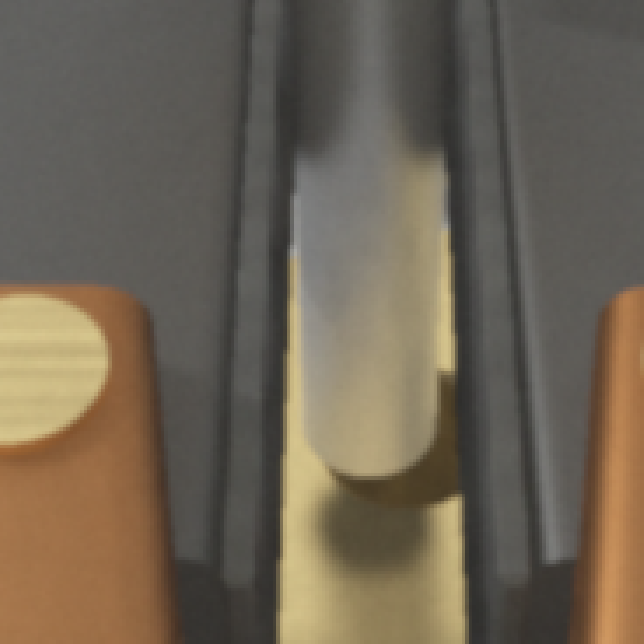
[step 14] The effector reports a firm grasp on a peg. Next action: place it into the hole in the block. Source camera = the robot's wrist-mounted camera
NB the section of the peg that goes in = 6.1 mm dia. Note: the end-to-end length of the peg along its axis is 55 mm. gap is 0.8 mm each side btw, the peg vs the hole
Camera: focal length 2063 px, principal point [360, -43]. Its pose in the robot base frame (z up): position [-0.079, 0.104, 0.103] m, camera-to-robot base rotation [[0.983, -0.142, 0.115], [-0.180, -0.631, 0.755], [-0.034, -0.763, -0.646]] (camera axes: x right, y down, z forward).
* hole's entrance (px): [407, 434]
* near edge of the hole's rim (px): [410, 503]
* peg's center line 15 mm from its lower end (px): [370, 190]
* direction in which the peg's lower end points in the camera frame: [0.00, 0.77, 0.64]
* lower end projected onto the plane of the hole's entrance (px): [371, 472]
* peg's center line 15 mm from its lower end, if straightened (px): [357, 191]
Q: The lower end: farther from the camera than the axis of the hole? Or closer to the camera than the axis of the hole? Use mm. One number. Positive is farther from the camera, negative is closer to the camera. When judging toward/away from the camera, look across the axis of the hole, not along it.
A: -2.1
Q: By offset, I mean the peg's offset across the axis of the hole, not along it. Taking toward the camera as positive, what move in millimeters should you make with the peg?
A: -2.1 mm
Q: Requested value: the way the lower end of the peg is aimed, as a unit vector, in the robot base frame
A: [-0.03, 0.00, -1.00]
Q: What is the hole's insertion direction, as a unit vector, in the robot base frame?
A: [0.00, 0.00, -1.00]
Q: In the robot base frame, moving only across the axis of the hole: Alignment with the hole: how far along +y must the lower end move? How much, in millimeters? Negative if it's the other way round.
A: +1.8
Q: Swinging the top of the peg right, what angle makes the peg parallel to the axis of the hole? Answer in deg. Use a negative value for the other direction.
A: -2
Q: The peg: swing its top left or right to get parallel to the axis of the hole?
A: left
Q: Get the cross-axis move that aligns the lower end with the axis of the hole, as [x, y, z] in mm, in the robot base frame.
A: [2.0, 1.8, 0.0]
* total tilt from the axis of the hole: 2°
